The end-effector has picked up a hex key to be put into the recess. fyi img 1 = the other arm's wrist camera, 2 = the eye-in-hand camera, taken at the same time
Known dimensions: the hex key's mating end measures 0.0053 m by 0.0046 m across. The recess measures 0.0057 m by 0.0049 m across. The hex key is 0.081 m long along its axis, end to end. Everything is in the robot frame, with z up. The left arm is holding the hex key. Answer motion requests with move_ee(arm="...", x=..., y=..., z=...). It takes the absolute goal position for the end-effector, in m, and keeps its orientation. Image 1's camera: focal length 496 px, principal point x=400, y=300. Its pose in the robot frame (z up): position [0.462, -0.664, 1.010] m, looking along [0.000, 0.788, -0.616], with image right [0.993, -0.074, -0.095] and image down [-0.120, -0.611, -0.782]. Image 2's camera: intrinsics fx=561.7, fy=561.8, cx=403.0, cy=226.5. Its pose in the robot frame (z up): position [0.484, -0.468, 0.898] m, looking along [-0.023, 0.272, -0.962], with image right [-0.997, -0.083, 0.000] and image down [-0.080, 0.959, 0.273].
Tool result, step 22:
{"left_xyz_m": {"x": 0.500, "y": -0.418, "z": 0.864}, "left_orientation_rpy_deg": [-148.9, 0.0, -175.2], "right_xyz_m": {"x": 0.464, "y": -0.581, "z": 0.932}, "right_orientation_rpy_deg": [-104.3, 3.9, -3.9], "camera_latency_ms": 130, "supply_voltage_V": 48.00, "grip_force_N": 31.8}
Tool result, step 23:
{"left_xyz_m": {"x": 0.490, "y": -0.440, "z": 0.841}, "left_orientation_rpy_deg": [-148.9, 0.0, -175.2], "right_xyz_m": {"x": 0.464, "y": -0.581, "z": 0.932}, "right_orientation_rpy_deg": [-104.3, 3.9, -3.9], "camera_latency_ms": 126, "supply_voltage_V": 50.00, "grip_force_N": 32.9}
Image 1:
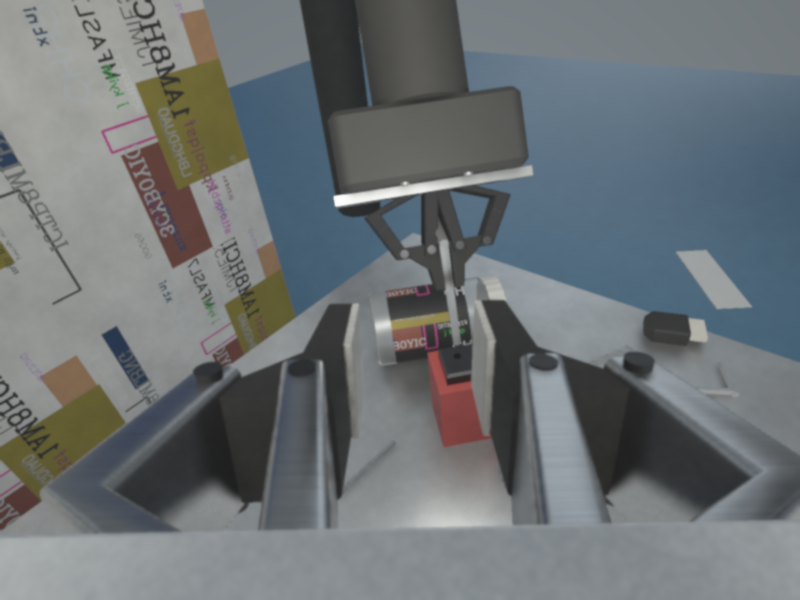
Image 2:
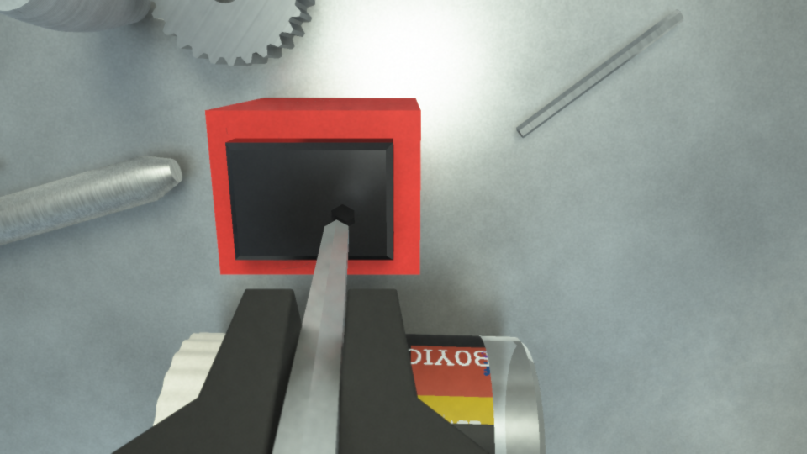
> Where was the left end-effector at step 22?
{"x": 0.500, "y": -0.418, "z": 0.864}
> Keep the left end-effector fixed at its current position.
move_ee(arm="left", x=0.490, y=-0.440, z=0.841)
